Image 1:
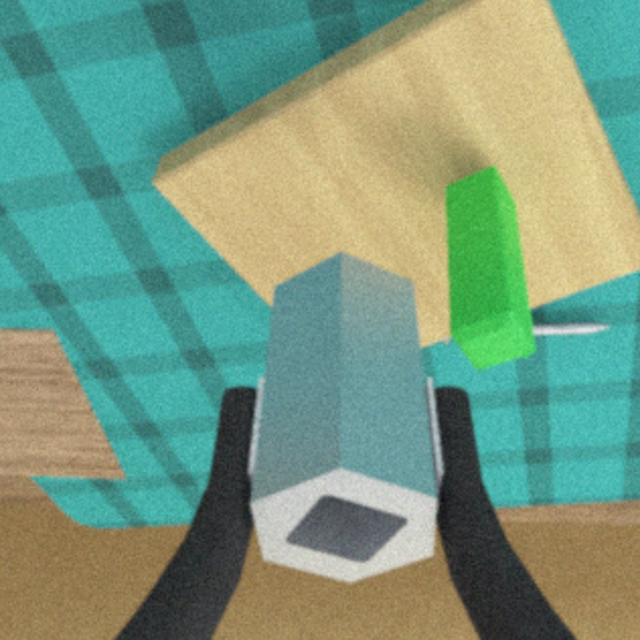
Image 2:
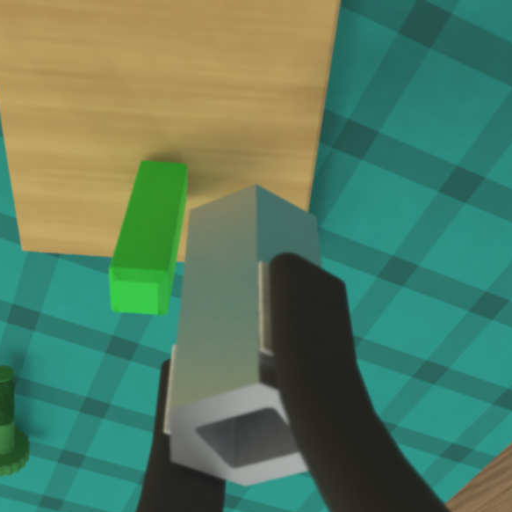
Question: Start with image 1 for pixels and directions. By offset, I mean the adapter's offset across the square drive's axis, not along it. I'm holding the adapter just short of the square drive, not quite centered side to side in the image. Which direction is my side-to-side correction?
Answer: Rightward.
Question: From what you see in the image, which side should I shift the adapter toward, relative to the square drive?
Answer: The right
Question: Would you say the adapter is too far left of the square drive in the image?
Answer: Yes
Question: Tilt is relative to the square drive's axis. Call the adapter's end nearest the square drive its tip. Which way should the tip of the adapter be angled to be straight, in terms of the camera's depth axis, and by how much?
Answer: Toward the camera, 4°
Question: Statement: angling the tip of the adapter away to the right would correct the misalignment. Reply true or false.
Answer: true
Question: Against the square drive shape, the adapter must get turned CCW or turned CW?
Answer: CW
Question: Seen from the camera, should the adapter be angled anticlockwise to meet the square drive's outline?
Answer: No
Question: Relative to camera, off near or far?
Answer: Near
